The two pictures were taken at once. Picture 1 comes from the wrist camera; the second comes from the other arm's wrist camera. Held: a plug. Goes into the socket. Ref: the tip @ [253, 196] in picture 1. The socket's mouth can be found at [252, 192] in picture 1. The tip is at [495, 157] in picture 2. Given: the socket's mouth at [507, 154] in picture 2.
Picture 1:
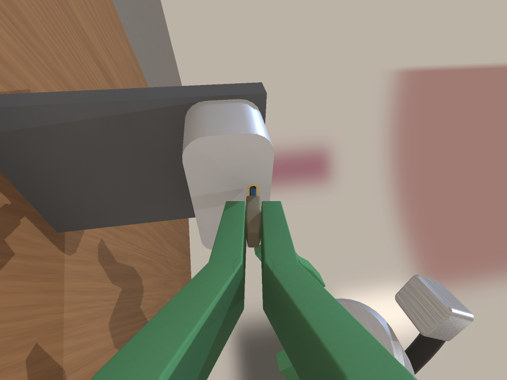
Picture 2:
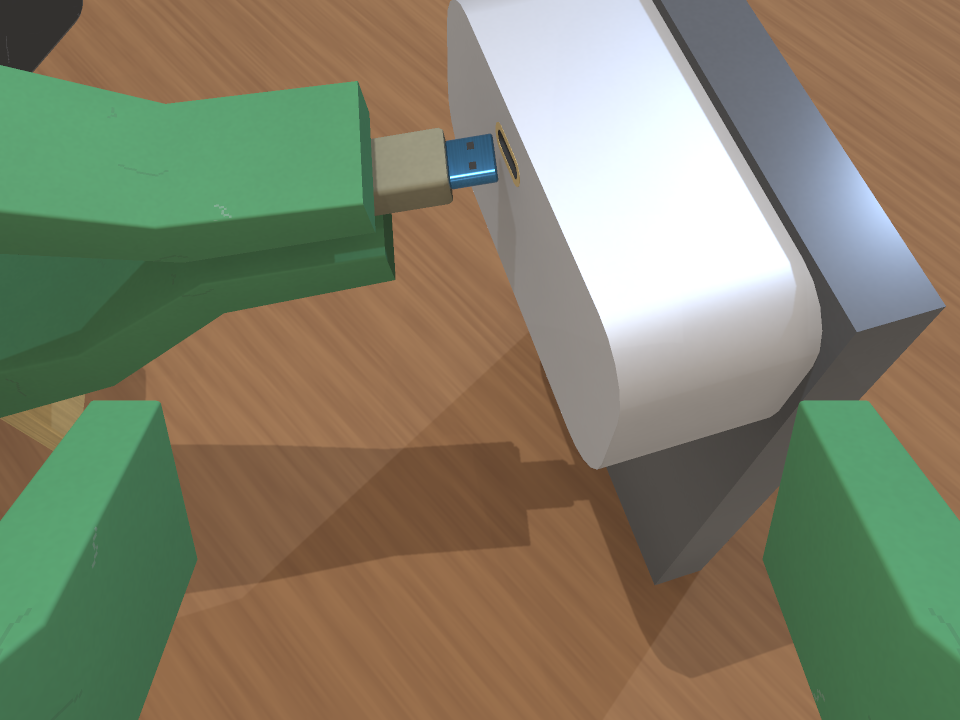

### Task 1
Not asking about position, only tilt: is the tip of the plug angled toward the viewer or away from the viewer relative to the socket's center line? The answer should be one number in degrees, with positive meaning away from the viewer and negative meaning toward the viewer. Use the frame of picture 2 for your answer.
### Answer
-15

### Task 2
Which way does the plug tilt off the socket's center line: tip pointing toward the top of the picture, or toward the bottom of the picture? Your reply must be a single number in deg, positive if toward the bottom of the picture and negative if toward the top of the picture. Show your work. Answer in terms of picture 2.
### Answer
Tip at [495, 157]
10 mm back along its center line: [427, 168]
If it were straight, that would be at [429, 173]
The difference has a component of 4.9 px toward the top of the picture
At about 7.08 px/mm, that's 4.9 / 7.08 = 0.7 mm
Its back end leans asin(0.7 / 10) = 4° that way, so its tip points toward the bottom of the picture
Final answer: 4
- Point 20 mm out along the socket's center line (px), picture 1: [260, 229]
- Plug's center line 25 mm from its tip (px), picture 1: [253, 235]
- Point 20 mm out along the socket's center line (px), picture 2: [374, 185]
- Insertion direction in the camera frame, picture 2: [0.95, -0.26, 0.16]
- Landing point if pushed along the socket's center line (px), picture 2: [507, 154]
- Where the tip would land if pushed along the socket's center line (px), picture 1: [252, 192]

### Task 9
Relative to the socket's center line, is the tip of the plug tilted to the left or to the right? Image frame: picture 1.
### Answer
Right

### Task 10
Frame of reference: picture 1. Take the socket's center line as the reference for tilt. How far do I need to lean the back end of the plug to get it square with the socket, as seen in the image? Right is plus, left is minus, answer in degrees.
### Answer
7°
